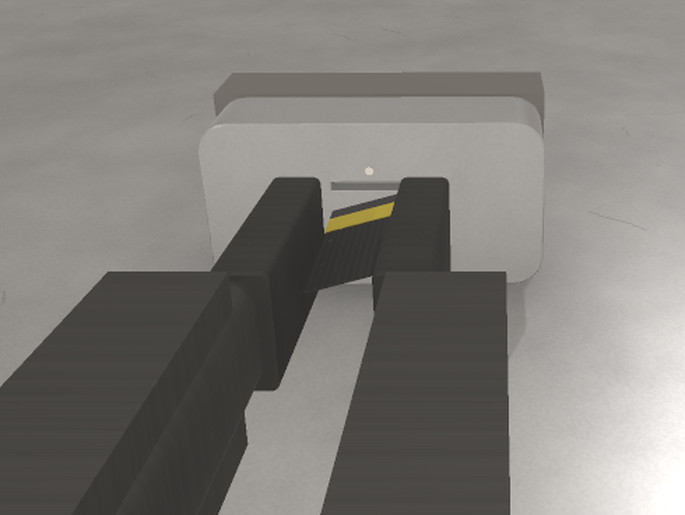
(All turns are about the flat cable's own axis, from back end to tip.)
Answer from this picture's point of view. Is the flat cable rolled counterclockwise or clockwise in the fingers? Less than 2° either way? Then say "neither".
counterclockwise

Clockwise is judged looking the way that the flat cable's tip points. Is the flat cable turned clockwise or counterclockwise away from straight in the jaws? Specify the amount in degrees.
15° counterclockwise
